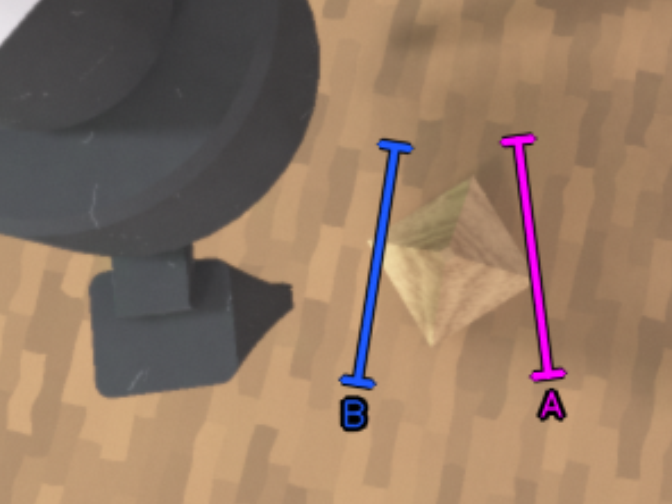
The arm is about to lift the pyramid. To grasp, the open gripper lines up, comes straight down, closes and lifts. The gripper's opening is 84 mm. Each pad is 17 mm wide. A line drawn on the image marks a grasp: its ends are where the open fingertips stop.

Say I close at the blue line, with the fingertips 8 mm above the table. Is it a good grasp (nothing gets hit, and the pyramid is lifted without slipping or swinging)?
No.
